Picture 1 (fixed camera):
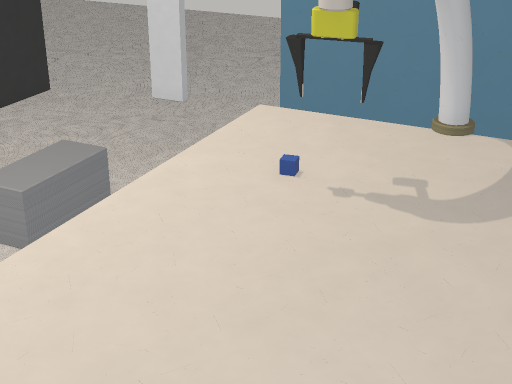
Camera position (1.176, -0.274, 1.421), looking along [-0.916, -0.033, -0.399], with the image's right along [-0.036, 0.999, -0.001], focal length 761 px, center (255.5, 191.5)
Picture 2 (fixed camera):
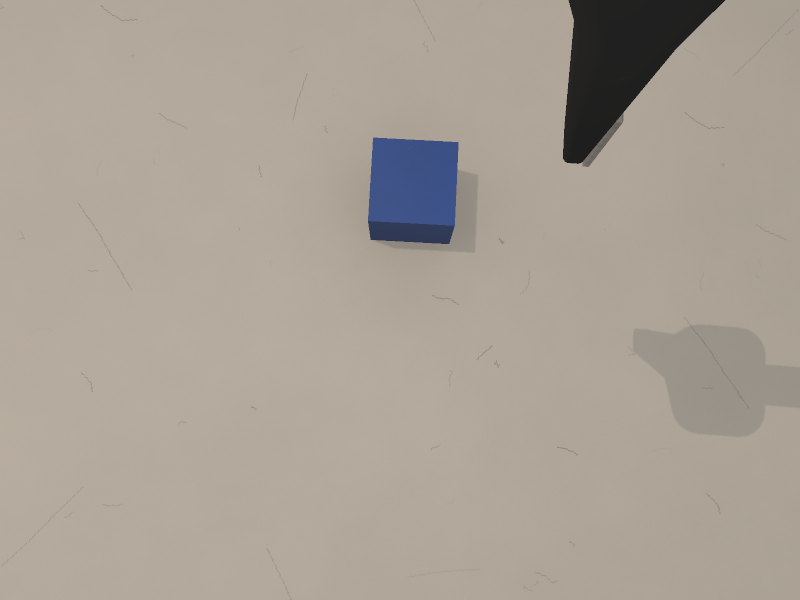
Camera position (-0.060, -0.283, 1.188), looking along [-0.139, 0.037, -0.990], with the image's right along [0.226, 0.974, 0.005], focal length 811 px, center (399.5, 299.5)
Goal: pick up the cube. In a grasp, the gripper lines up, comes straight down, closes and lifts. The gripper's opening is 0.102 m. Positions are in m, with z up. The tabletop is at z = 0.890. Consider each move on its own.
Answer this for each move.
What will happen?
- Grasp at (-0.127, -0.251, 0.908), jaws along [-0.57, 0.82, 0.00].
It slips out as the fingers close.
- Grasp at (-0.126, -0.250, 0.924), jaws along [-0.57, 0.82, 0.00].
The fingers miss it, and close on air.
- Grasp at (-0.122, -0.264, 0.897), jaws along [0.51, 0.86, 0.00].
It slips out as the fingers close.
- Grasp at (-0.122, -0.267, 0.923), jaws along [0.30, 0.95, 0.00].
The fingers miss it, and close on air.
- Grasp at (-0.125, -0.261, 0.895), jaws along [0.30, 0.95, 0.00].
It's held firmly, and lifts cleanly.
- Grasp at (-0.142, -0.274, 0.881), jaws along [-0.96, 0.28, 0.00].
A finger hits the table on the way in.
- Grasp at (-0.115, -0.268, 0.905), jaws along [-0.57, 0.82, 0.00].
A finger catches its edge, and pushes it aside.
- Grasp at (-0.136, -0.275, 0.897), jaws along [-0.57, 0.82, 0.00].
It slips out as the fingers close.
